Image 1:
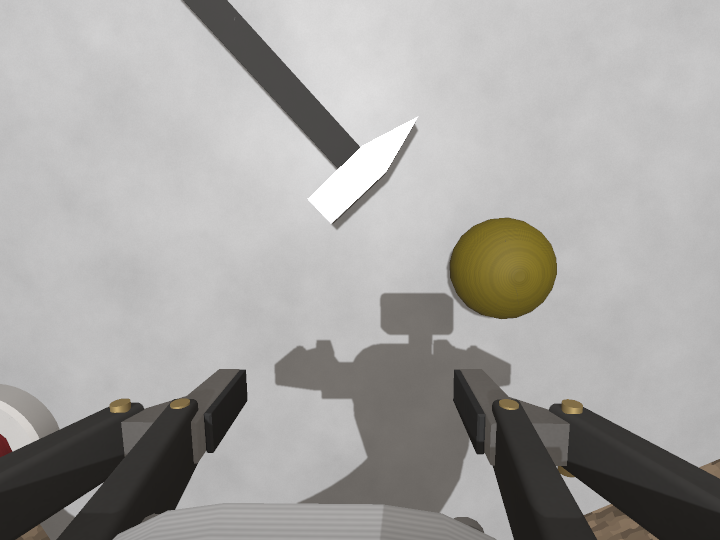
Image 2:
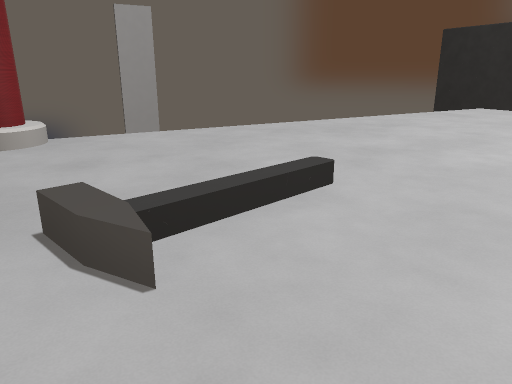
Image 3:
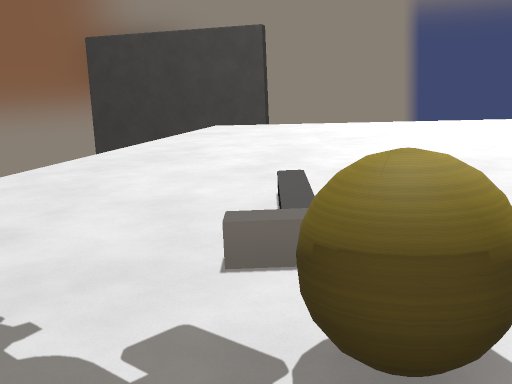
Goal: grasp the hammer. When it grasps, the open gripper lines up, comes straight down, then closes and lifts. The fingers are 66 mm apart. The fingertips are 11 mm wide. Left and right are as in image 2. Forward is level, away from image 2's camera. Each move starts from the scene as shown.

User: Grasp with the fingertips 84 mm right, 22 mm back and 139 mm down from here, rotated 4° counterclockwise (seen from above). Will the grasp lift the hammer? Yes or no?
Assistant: No

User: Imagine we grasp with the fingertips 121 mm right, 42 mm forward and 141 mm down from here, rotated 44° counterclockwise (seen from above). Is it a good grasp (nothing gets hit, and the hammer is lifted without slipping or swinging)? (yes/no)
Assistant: yes

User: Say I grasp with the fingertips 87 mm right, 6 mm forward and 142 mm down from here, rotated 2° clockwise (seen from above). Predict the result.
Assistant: It's held firmly, and lifts cleanly.

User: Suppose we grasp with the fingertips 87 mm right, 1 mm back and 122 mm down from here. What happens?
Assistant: The fingers miss it, and close on air.

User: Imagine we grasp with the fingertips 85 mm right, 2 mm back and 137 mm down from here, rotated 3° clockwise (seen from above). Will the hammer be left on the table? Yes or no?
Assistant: No

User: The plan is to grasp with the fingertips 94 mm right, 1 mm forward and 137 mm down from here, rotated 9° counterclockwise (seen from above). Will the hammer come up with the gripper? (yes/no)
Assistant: yes

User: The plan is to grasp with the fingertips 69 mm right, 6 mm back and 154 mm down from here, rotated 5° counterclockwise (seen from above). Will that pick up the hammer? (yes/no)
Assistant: no
